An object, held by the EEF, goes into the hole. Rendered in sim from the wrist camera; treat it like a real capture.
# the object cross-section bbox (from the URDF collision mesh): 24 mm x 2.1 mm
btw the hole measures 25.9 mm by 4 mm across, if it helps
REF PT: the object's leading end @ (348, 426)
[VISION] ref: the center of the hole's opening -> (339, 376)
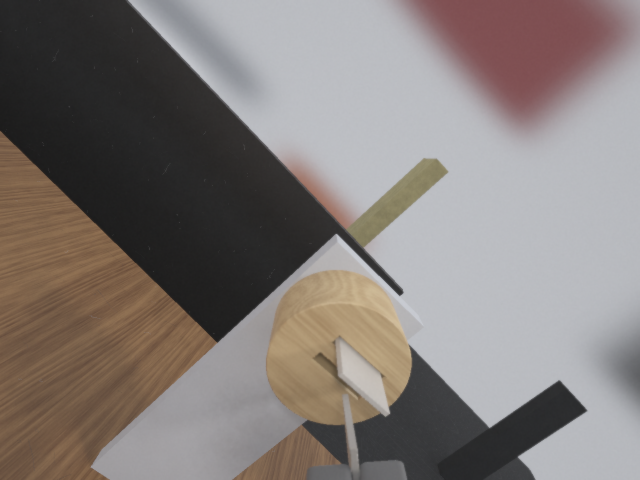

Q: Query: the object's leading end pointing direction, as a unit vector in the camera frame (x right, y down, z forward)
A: [-0.01, -0.06, 1.00]
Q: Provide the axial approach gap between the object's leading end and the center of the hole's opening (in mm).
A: 18.5 mm
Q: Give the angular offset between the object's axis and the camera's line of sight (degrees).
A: 29.6°
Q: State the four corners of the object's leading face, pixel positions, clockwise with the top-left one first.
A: (341, 394), (347, 393), (354, 458), (348, 459)
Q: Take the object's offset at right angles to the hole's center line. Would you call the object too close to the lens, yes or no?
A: No
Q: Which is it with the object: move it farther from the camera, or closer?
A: Move it closer to the camera, 7.1 mm.
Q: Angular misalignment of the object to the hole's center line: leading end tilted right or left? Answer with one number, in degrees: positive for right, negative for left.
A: -1.3
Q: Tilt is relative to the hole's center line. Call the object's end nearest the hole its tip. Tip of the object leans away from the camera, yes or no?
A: Yes
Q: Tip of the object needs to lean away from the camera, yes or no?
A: No
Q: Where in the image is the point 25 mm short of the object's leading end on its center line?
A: (354, 473)
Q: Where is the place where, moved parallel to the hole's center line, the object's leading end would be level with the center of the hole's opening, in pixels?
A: (344, 390)
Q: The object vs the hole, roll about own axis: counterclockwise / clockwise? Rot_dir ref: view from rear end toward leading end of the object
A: Clockwise
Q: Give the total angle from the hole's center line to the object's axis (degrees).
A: 14.9°
